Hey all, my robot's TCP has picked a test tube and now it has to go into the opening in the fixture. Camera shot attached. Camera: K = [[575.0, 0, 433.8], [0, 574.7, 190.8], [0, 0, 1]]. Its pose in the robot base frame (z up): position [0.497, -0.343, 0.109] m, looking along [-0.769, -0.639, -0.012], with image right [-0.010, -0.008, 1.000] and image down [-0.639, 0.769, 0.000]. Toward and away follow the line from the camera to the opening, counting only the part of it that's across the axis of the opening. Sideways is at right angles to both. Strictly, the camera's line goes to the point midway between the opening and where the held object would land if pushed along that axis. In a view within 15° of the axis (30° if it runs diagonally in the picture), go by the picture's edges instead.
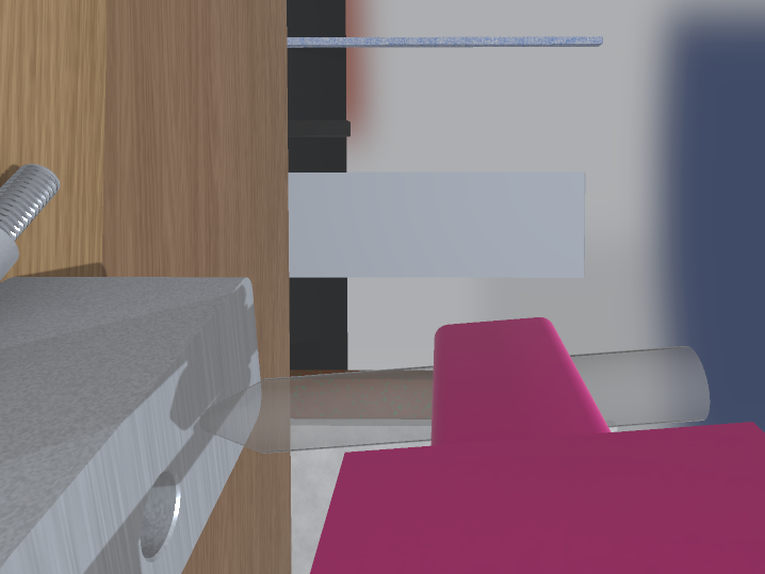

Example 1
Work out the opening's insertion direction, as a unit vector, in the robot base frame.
[0.00, 0.00, -1.00]

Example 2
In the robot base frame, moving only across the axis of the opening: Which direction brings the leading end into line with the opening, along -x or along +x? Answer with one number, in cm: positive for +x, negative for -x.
-1.01

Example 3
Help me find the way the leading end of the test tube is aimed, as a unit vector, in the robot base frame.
[-0.06, 0.06, -1.00]

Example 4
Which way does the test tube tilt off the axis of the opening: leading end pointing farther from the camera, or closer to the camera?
Farther

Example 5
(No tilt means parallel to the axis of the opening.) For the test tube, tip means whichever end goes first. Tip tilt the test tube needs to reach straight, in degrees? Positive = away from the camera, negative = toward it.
-3°

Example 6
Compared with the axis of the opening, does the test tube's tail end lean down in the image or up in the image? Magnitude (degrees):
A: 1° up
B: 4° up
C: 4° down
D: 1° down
B

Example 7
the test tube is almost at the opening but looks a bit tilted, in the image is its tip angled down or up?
its tip is angled down.
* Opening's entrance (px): [161, 513]
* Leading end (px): [203, 420]
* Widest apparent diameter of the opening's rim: 89 px
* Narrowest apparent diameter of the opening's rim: 31 px
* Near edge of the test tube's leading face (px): [199, 419]
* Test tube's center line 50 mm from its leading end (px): [484, 398]
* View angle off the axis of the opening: 67°

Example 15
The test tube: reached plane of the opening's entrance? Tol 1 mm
No
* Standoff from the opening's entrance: 0.71 cm
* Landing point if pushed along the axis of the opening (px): [163, 419]
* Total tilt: 5°
